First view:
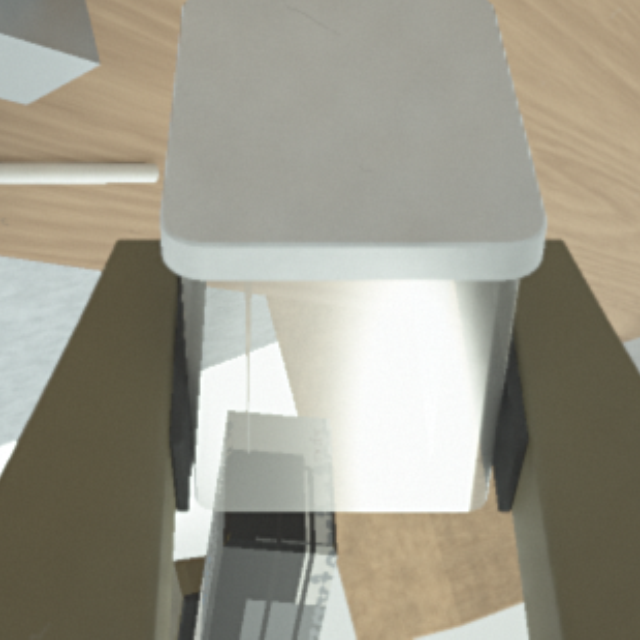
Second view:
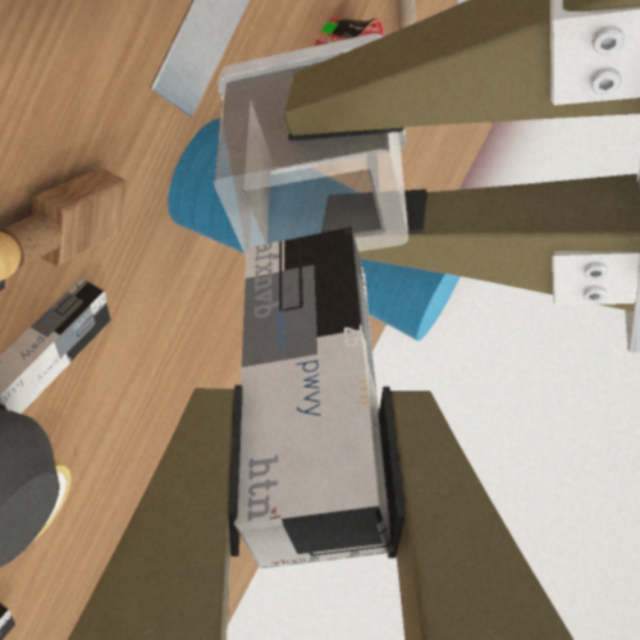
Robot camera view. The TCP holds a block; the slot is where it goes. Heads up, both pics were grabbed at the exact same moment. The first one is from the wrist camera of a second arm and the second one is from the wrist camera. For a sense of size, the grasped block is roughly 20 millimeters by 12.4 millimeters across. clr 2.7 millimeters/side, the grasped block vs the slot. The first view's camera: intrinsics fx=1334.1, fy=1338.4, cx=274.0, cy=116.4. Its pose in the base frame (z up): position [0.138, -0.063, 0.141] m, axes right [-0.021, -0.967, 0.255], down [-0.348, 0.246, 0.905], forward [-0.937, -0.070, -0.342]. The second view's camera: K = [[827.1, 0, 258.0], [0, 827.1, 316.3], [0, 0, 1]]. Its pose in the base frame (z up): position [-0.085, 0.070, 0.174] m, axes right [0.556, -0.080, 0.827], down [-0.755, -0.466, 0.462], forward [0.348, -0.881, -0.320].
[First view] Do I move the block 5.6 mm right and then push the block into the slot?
No. Tilt the block's rear end 7.0 degrees right and 3.8 degrees away from the camera, pivoting on its tip. Then make that move, and guide it straight in.
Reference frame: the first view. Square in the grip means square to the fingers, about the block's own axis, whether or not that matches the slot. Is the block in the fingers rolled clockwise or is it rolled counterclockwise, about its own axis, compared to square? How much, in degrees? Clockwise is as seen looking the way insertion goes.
Counterclockwise, 15.5 degrees
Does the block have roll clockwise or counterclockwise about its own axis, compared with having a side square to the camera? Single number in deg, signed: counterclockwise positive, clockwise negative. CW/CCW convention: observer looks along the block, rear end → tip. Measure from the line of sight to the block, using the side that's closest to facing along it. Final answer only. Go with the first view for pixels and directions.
-8.4
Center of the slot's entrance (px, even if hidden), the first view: (334, 369)
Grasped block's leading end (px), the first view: (280, 475)
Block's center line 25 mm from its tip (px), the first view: (254, 615)
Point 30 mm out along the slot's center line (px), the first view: (327, 546)
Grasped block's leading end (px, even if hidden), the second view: (306, 259)
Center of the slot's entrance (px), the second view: (314, 213)
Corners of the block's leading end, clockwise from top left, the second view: (250, 247), (348, 227), (360, 270), (266, 289)
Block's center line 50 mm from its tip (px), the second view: (313, 484)
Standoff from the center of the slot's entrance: 17.3 mm
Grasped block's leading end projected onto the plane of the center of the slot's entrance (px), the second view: (306, 194)
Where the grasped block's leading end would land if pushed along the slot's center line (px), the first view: (280, 368)
